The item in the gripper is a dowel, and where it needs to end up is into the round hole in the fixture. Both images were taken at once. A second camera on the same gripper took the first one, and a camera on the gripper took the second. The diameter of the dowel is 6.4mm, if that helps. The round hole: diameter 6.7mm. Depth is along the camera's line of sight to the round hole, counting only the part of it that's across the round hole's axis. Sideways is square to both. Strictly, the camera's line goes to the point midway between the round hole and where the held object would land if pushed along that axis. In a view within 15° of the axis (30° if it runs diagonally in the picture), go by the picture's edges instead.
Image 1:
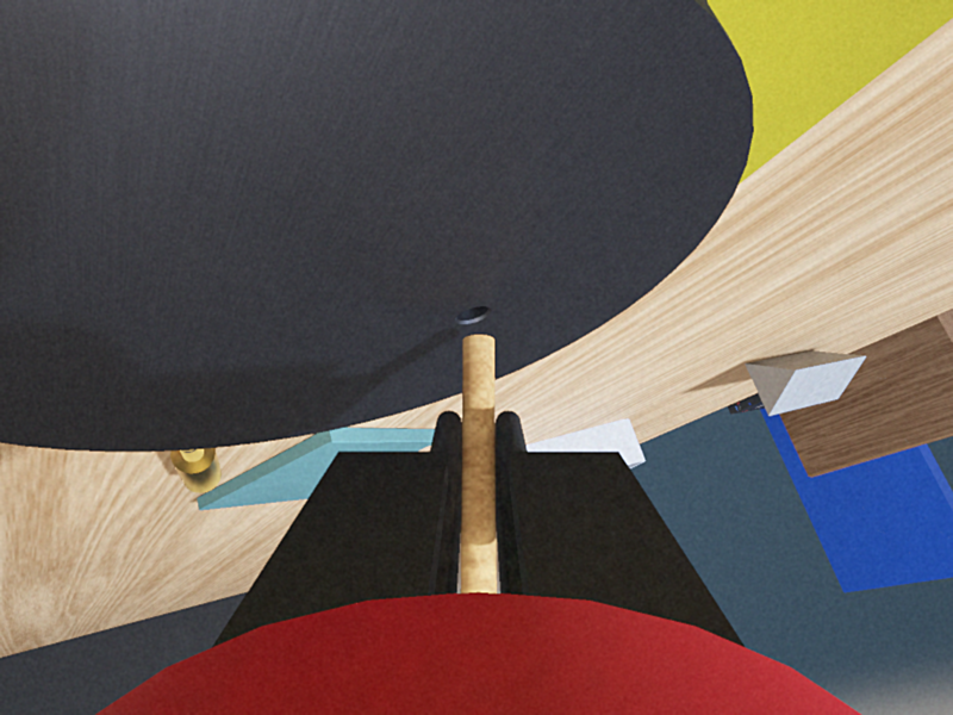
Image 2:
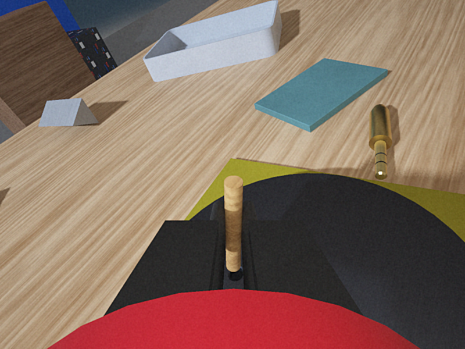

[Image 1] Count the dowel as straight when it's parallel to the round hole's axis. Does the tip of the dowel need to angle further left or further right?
Further left
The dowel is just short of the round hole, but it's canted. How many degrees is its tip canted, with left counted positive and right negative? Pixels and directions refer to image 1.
-16°
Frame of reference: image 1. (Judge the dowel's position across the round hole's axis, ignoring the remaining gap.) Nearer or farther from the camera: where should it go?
nearer
